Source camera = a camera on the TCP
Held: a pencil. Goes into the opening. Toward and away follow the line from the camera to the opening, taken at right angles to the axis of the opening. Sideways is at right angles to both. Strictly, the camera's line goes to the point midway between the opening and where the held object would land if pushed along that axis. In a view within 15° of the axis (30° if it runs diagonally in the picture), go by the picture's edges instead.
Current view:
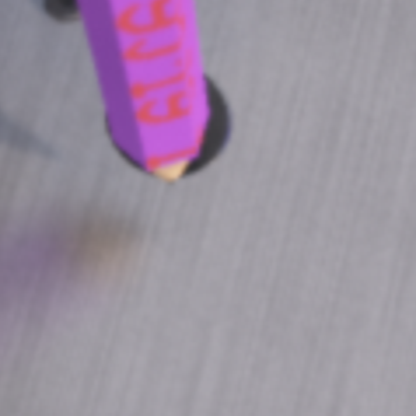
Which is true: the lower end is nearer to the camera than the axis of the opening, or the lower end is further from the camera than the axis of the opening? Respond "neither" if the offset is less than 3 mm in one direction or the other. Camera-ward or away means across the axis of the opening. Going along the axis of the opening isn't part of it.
Nearer
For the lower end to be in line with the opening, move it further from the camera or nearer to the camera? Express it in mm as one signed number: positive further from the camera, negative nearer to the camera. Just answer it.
8.3
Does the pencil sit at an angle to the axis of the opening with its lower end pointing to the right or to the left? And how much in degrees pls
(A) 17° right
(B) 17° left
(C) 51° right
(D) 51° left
A
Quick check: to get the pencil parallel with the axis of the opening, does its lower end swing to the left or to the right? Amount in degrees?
Left, 17°
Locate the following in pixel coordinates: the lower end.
(170, 179)
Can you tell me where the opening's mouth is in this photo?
(167, 116)
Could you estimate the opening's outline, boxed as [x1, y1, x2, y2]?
[105, 57, 229, 175]
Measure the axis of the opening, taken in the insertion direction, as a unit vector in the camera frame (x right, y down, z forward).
[-0.15, 0.29, 0.95]
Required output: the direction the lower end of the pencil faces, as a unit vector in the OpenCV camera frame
[0.13, 0.38, 0.91]
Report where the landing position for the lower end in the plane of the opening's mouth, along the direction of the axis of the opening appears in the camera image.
(154, 204)
